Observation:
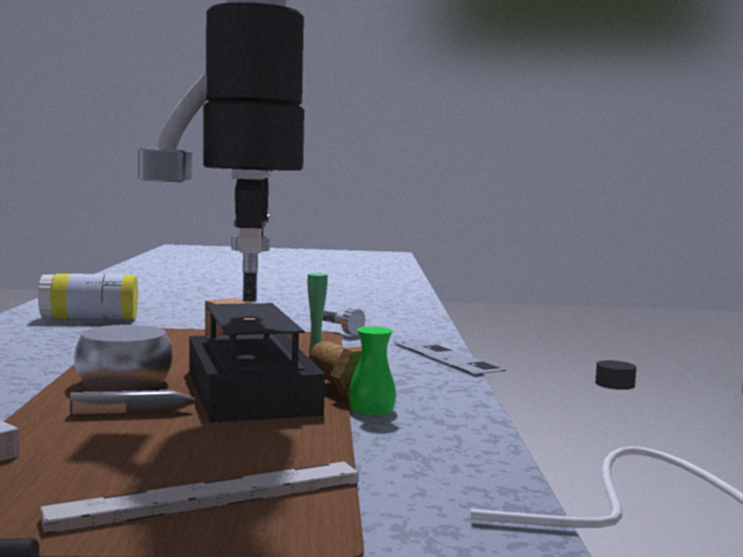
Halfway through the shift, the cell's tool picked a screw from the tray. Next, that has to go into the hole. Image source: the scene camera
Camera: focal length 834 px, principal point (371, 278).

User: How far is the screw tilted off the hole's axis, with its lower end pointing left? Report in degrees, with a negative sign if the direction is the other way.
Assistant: 0
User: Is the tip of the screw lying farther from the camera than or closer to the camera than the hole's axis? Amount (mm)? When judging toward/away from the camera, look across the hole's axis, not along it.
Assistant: Unclear from this view: probably between 6.0 mm closer and 12.0 mm farther. A closer look or another angle would help.
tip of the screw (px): (249, 301)
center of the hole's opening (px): (249, 317)
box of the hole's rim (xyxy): [240, 316, 257, 319]
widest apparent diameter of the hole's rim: 17 px
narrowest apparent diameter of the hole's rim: 3 px
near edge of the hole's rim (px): (249, 319)
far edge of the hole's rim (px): (249, 316)
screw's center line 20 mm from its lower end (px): (250, 275)
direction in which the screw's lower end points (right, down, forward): [-0.04, 0.99, 0.13]
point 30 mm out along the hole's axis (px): (249, 278)
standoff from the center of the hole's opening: 12.7 mm
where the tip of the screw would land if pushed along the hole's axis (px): (249, 317)
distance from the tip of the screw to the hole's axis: 0.1 mm
